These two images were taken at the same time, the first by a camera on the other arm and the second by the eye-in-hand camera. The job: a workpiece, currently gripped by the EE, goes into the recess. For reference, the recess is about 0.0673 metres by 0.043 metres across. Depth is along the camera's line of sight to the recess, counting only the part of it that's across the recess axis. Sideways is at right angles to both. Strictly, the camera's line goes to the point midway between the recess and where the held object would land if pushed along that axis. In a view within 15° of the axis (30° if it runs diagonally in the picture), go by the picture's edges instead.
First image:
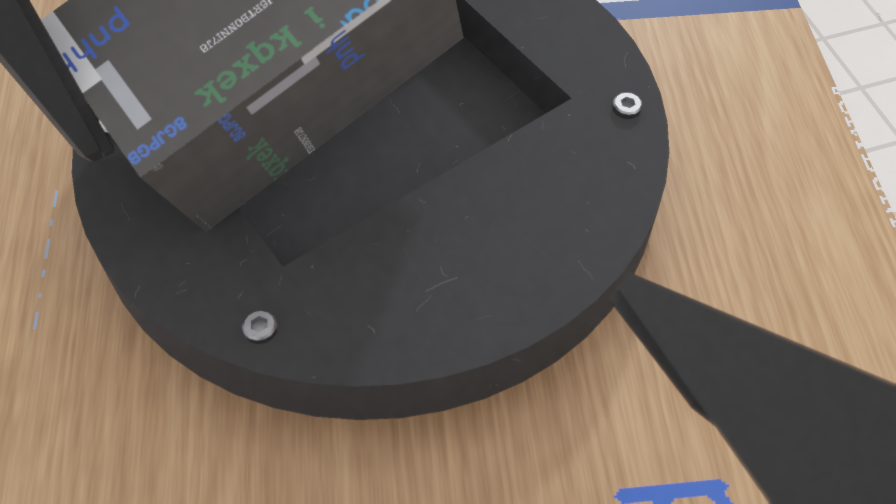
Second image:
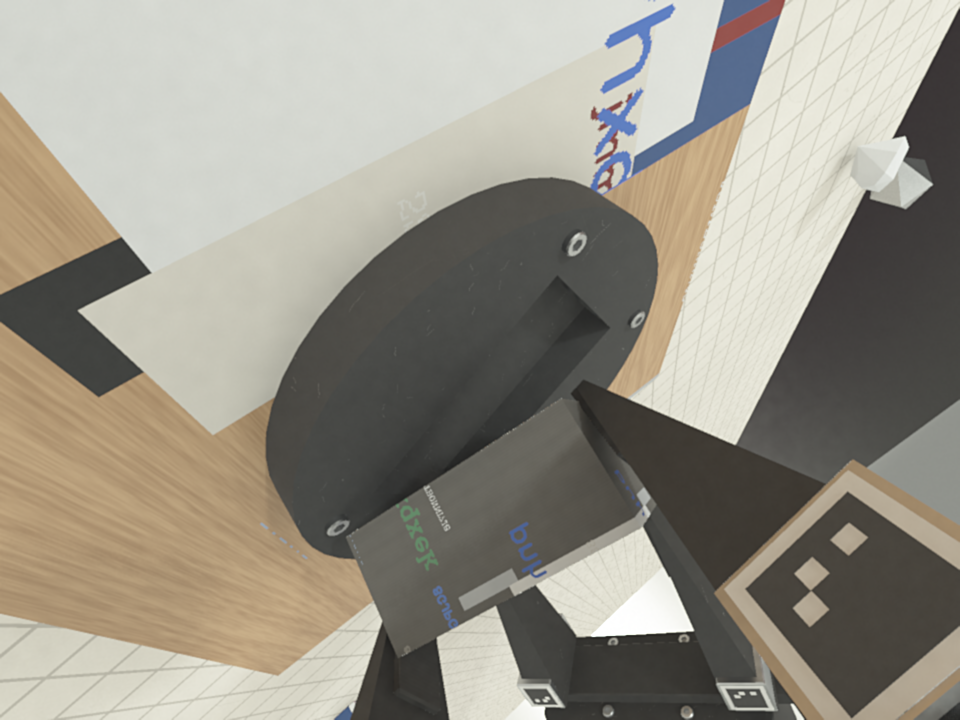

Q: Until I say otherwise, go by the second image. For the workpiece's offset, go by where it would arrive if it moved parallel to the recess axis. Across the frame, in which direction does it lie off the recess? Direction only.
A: left
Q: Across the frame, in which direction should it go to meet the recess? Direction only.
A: right
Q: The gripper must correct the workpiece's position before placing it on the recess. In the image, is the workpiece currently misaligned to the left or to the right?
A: To the left
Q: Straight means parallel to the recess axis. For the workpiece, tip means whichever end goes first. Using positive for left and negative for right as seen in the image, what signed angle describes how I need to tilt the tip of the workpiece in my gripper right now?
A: 13°
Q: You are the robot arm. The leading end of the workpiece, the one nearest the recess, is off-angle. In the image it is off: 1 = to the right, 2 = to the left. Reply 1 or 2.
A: 1
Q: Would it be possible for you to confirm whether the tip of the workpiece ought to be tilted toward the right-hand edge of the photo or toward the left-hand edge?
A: It ought to be tilted toward the left-hand edge.
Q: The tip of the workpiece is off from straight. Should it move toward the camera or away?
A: away
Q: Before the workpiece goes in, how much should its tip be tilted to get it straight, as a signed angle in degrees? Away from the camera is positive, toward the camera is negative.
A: +13°
